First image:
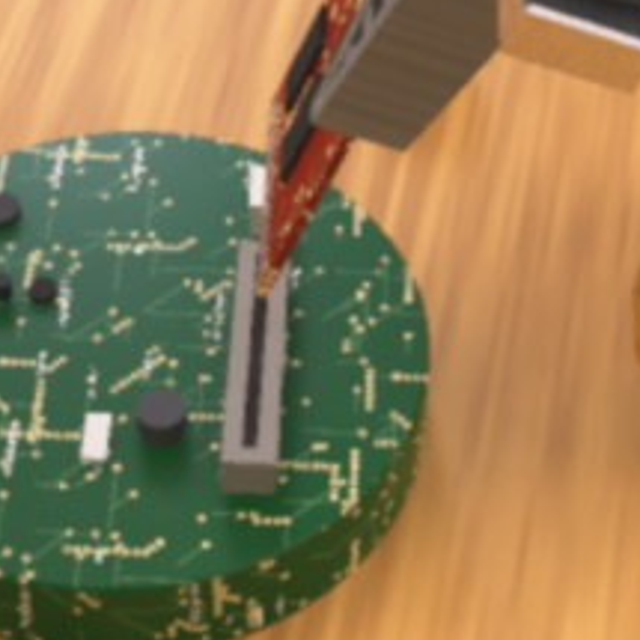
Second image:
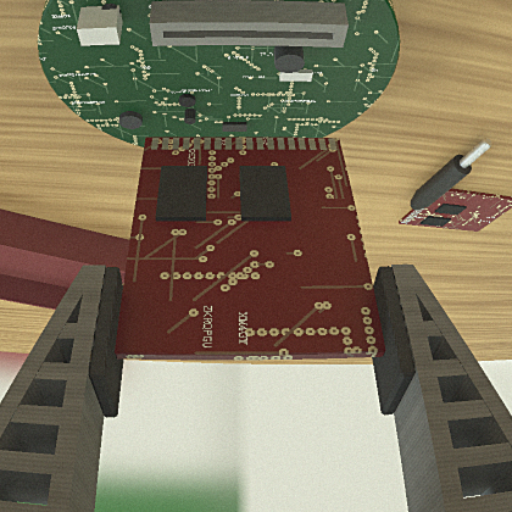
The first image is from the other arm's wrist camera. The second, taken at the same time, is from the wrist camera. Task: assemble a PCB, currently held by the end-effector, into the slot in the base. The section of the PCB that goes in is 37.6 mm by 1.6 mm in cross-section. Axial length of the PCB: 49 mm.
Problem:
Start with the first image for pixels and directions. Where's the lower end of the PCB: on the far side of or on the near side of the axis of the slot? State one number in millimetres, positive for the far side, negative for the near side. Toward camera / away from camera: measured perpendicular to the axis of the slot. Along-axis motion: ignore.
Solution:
1.9
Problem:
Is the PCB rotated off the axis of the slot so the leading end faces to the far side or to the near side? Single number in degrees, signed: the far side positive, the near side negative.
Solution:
1
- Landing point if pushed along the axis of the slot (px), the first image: (269, 337)
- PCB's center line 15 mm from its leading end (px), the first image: (307, 123)
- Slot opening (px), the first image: (256, 346)
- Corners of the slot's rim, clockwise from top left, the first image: (256, 253), (271, 253), (257, 448), (241, 447)
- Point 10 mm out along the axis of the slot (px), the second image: (250, 68)
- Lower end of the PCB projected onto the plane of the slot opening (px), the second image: (240, 28)
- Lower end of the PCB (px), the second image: (242, 139)
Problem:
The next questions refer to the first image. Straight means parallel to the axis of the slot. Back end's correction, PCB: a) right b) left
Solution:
b
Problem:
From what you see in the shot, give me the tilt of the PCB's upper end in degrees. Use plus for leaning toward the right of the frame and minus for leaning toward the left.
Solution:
21°
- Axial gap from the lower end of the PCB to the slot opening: 29.1 mm
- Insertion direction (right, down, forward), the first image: [0.04, 0.66, 0.75]
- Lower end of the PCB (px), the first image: (268, 197)
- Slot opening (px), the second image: (249, 34)
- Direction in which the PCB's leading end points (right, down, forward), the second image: [0.00, -0.71, 0.70]
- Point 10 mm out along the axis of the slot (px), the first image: (256, 301)
